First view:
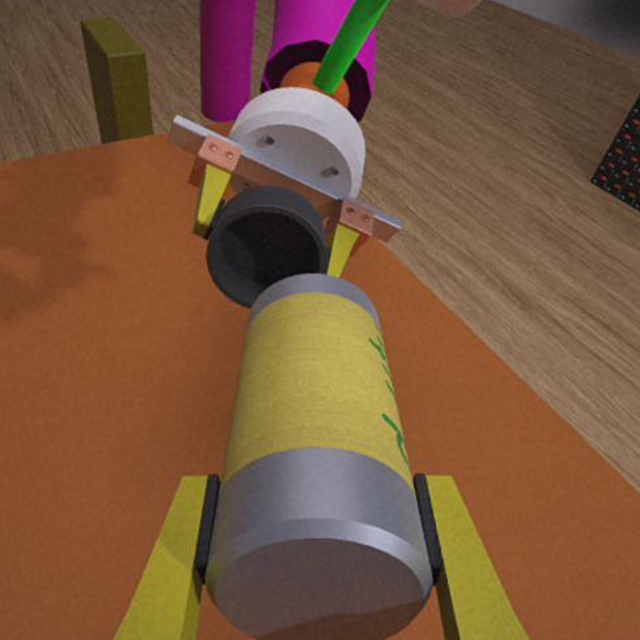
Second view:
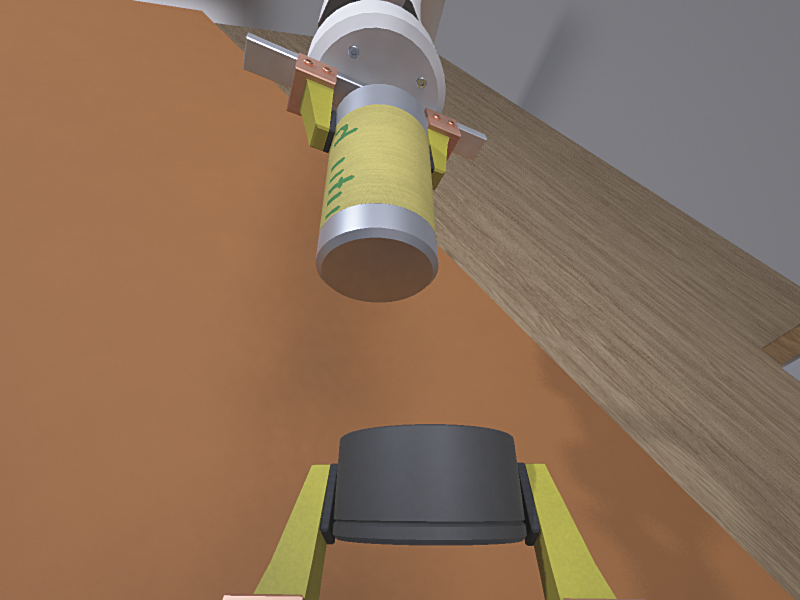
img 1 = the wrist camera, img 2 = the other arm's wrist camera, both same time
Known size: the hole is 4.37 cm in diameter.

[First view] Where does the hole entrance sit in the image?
(266, 261)
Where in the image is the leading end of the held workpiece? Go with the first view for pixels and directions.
(312, 325)
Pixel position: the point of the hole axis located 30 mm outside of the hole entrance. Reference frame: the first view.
(260, 301)
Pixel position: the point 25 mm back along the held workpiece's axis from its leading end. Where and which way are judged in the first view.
(313, 382)
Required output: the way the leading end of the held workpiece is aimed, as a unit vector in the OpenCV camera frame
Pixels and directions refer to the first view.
[0.02, -0.48, 0.88]
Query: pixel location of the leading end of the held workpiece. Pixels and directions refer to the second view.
(377, 274)
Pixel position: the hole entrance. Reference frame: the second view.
(425, 440)
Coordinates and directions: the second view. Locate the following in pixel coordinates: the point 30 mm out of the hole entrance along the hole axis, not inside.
(423, 344)
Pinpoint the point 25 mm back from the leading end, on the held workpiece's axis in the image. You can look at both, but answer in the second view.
(378, 217)
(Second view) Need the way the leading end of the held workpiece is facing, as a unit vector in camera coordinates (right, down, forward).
[0.01, 0.85, -0.52]
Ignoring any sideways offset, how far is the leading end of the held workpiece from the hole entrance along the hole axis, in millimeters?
50 mm
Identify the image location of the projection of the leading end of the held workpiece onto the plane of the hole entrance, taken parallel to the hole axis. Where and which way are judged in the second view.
(371, 433)
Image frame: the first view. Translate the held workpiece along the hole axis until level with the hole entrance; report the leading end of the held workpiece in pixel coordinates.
(311, 252)
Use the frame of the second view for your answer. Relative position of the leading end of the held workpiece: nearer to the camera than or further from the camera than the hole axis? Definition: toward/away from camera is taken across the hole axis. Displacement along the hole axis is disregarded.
Nearer
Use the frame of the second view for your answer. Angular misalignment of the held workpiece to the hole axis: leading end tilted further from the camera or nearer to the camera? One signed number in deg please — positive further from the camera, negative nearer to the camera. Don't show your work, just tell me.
-2.3
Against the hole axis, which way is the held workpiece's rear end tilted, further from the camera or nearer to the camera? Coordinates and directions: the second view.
Further
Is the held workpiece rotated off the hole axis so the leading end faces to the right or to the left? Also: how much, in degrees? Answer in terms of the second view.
0.9 degrees right
